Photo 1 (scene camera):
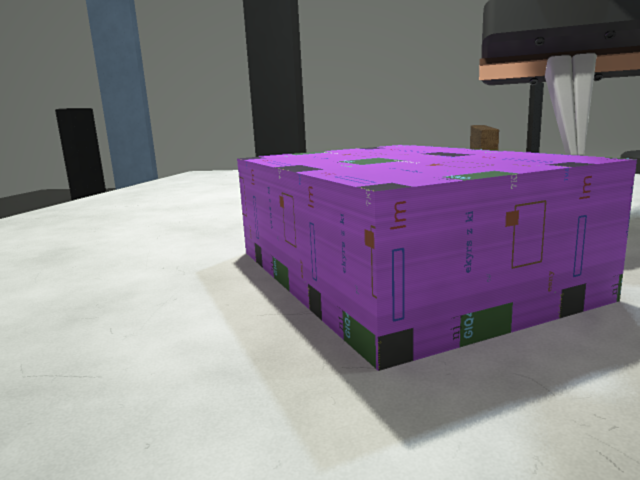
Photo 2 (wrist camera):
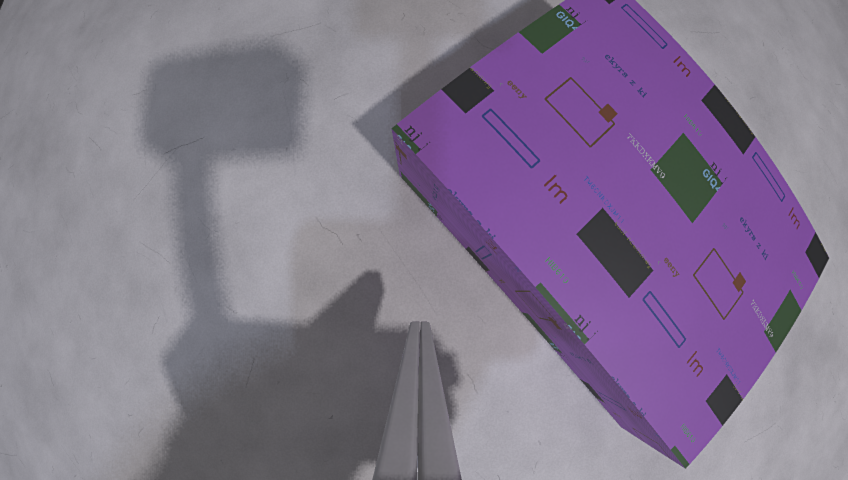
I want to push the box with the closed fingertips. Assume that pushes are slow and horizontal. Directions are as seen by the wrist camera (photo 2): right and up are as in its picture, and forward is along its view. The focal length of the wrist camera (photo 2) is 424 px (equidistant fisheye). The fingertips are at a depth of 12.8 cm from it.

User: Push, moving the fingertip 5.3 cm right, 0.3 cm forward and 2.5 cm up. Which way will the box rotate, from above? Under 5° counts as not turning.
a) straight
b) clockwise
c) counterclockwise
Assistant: a

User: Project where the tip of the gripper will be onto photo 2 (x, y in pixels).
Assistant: (582, 248)

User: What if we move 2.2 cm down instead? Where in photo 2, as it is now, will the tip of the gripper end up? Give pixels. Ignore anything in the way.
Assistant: (420, 395)

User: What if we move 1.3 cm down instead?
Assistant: (420, 370)

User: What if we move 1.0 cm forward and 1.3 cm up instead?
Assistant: (420, 281)

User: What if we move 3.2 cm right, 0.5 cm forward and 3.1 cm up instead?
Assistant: (518, 228)

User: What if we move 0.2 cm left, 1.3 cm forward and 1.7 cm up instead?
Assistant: (415, 271)

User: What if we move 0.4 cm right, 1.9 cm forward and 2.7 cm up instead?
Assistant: (433, 239)
